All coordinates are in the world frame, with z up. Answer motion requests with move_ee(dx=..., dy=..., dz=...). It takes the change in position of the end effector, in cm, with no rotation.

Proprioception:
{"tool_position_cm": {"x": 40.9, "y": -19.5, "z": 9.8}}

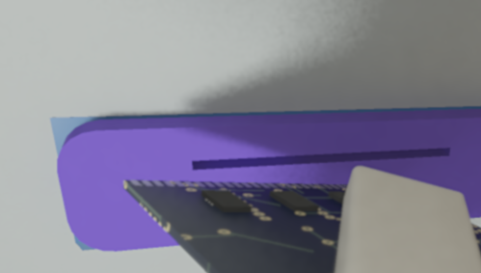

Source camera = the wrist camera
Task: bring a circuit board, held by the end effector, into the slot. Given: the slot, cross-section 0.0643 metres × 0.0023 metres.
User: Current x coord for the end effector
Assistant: 40.9 cm

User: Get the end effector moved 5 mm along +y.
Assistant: move_ee(dx=0.0, dy=0.5, dz=0.0)
